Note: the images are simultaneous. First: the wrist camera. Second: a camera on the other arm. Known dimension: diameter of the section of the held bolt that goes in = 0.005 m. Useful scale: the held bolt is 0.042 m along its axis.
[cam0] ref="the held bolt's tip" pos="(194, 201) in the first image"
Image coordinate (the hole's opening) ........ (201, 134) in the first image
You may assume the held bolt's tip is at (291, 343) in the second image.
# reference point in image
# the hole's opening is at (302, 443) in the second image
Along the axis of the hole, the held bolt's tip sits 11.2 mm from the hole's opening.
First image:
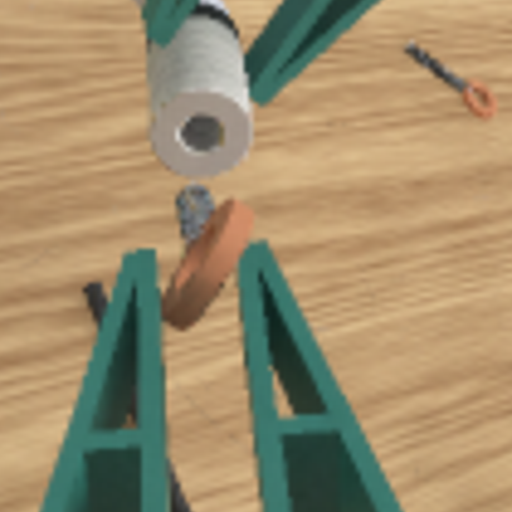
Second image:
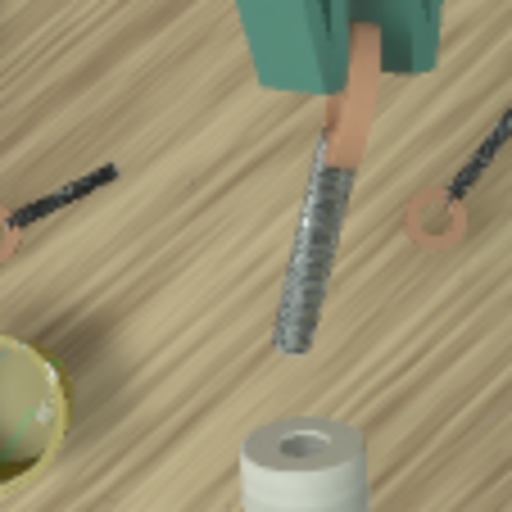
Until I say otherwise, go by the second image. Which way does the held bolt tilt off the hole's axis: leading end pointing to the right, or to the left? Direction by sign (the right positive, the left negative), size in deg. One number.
-13

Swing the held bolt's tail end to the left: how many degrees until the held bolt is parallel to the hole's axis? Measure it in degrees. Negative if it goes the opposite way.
13

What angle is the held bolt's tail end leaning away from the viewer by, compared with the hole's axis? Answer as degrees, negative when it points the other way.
-19

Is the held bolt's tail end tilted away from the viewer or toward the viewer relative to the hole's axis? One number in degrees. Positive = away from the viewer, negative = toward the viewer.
-19

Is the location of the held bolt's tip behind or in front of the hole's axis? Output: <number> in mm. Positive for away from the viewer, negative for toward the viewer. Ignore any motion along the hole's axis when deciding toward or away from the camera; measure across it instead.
3.7

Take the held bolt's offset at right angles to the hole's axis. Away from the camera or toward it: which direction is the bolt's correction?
Toward the camera.
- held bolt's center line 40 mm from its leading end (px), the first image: (209, 275)
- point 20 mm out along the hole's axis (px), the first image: (209, 218)
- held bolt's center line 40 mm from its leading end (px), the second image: (361, 52)
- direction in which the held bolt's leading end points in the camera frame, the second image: [-0.19, 0.81, 0.55]
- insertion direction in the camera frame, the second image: [0.05, 0.96, 0.27]
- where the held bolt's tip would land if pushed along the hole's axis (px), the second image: (296, 429)
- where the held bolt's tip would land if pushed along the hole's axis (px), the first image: (190, 155)

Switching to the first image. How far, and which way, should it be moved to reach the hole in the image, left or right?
1.8 mm right
